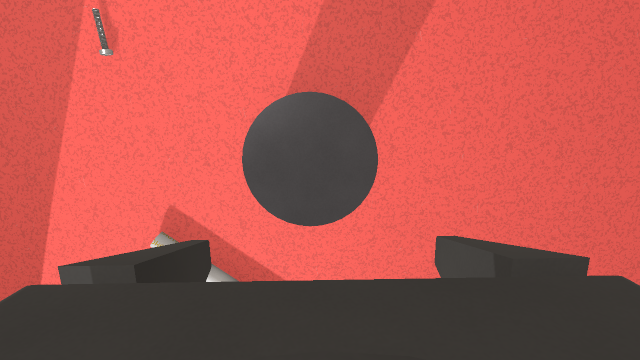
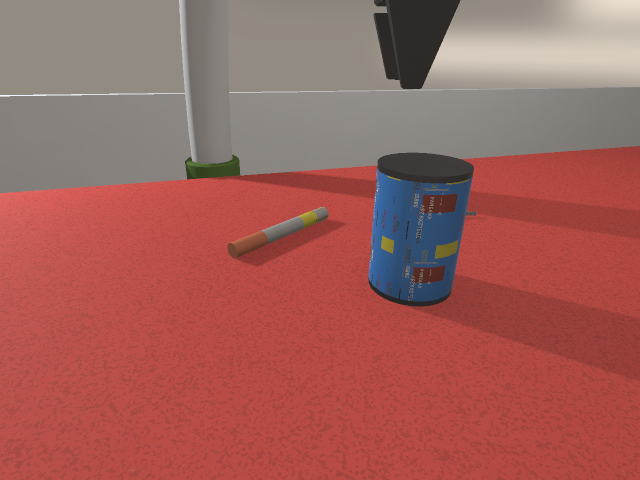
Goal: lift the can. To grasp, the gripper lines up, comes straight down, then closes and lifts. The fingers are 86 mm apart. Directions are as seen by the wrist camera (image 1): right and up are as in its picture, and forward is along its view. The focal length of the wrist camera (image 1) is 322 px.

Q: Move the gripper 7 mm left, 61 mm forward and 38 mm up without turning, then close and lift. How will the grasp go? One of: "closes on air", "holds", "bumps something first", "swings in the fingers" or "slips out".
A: holds

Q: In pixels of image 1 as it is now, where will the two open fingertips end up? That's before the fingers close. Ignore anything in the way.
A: (235, 161) and (385, 159)

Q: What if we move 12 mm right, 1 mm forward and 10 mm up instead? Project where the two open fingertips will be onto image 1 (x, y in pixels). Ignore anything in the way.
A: (243, 228) and (466, 224)

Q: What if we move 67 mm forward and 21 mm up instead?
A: (248, 191) and (394, 188)
